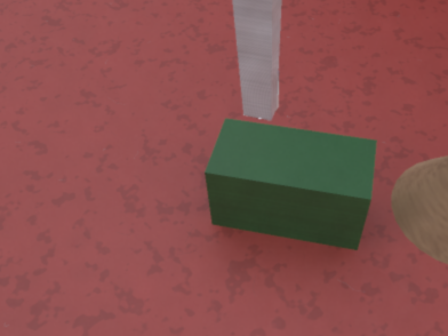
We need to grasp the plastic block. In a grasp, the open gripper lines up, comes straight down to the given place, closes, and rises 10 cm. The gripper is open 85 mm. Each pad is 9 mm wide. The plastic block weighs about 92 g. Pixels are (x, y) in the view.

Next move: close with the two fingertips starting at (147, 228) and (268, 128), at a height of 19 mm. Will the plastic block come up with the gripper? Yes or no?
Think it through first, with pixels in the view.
Way in: clear.
The fingers overlap it by 21 mm from their tips.
They meet a corner or a slope.
That's too steep for friction to hold.
Answer: No
